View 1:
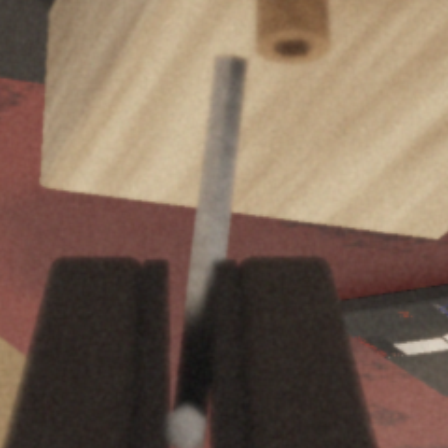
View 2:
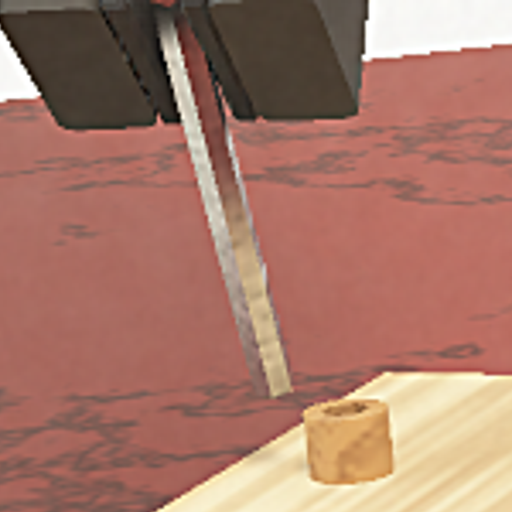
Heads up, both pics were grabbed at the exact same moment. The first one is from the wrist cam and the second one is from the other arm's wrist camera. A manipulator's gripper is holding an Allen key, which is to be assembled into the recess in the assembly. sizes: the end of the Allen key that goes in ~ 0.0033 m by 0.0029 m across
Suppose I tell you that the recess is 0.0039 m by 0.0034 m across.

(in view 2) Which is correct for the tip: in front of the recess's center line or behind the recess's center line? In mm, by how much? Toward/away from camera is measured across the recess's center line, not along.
1.8 mm behind

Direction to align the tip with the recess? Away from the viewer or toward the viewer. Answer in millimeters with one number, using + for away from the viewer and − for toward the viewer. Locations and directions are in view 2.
-1.8

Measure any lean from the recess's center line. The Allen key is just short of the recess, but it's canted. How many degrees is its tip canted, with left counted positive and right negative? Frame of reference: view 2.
-7.5°

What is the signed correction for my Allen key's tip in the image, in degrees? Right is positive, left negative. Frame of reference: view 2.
-7.5°

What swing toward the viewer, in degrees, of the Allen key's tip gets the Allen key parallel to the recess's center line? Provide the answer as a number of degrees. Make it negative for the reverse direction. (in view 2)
9.9

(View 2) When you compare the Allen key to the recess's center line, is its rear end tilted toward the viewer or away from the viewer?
Toward

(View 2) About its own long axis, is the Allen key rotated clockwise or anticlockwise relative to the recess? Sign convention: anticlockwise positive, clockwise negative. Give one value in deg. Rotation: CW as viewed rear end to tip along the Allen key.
17.2
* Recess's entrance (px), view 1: [292, 48]
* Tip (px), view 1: [231, 59]
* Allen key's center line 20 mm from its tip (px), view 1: [205, 284]
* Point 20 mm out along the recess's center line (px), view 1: [293, 261]
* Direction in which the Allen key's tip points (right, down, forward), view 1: [0.12, -0.98, 0.18]
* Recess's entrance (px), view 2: [345, 409]
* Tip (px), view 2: [275, 389]
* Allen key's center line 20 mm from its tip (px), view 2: [210, 144]
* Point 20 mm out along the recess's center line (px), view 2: [316, 147]
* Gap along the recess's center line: 1.6 mm
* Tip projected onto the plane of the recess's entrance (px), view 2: [277, 410]
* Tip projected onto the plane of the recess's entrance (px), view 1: [231, 42]

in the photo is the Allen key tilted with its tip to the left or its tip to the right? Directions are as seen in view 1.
right

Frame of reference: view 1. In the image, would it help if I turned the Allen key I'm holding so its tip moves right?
No
